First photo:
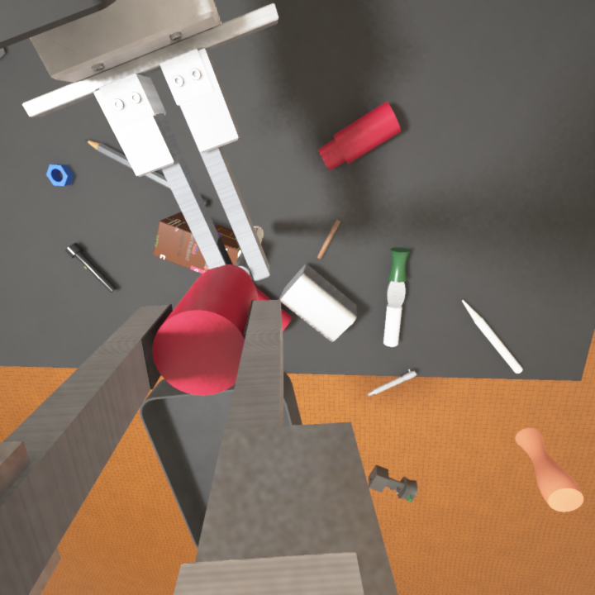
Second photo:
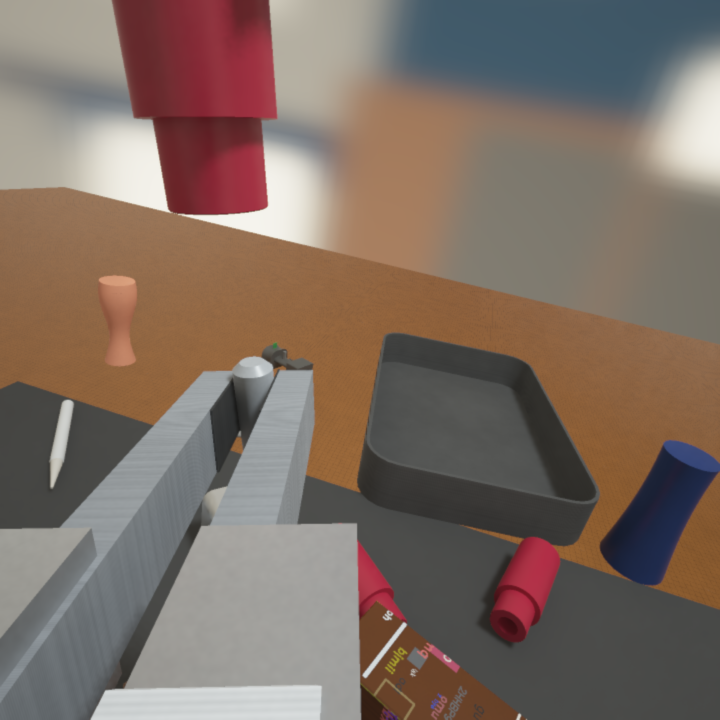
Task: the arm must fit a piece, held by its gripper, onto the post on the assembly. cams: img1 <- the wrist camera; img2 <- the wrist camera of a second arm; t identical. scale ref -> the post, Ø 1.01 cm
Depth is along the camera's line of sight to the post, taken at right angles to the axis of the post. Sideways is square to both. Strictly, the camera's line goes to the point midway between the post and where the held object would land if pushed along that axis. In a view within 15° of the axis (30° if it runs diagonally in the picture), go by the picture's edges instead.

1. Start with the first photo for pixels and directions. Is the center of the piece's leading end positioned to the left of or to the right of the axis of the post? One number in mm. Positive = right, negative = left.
-2.2

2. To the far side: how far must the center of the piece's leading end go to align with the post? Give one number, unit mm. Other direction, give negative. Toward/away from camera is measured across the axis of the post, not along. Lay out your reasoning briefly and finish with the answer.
The first photo: leading end at (230, 286), post at (239, 276)
The second photo: leading end at (219, 208), post at (251, 361)
Let g be the gap along the axis, d the offset away from the first photo's camera, and s the offset to the right in the first photo
s ≈ -2.2 mm
In the first photo it looks 5.8 mm out along the axis: 0.28 g + 0.96 d + 0.02 s = 5.8
In the second photo it looks 32.2 mm out along the axis: 0.91 g + 0.23 d + 0.35 s = 32.2
Solving: g = 37.5 mm, d = -4.8 mm
So: 4.8
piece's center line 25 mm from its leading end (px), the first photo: (221, 305)
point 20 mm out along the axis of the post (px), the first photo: (235, 286)
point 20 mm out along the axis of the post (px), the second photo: (243, 284)
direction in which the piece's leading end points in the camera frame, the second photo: [0.00, 0.90, 0.43]
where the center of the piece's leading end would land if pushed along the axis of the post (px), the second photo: (240, 371)
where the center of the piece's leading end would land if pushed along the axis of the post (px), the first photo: (239, 266)

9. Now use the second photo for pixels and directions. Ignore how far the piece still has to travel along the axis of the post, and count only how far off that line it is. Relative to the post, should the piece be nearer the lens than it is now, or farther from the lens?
Farther

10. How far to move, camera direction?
4.6 mm away from the camera.
